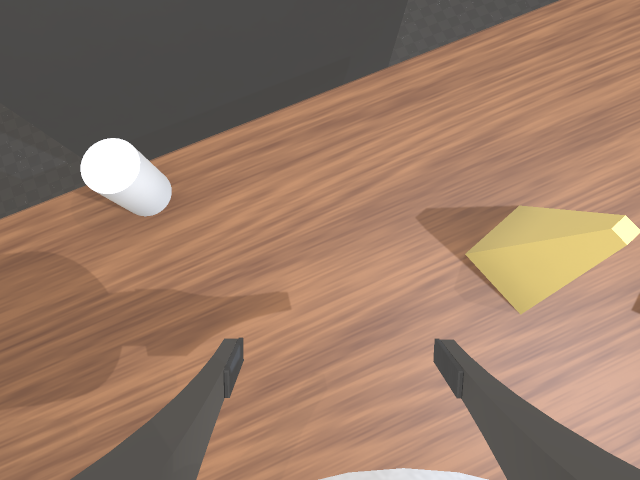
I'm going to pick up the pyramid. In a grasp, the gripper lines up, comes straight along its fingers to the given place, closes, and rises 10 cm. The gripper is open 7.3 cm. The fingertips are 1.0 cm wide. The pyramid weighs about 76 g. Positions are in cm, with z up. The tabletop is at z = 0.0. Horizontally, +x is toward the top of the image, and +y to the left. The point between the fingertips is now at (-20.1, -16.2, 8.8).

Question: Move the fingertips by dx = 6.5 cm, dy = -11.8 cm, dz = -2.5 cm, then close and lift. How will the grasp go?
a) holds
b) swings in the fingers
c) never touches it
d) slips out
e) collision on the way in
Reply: d

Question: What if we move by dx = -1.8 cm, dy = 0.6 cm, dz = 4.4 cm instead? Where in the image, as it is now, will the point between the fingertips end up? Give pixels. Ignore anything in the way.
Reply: (329, 432)

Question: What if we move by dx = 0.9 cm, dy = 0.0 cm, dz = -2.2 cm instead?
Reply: (335, 324)
